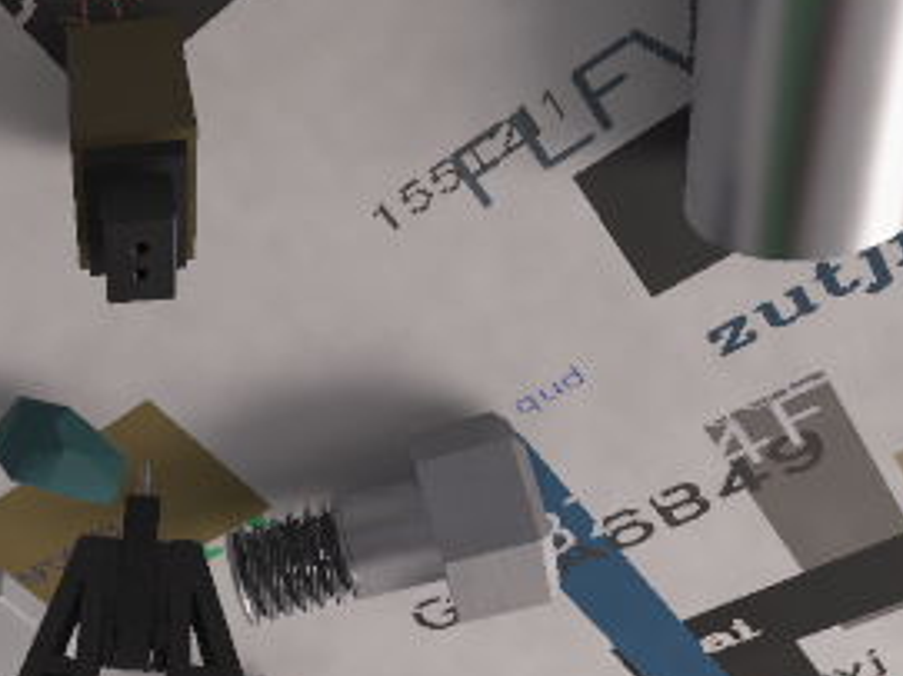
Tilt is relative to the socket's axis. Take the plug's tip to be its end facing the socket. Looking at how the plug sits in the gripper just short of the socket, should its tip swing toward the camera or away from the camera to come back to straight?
Its tip should swing 6° toward the camera.

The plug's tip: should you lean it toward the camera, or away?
toward

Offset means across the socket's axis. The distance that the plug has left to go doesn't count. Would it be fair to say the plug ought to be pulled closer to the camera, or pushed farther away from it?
pulled

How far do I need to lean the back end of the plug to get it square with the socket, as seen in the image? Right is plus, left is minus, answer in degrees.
5°

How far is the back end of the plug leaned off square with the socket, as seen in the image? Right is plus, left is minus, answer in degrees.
-5°
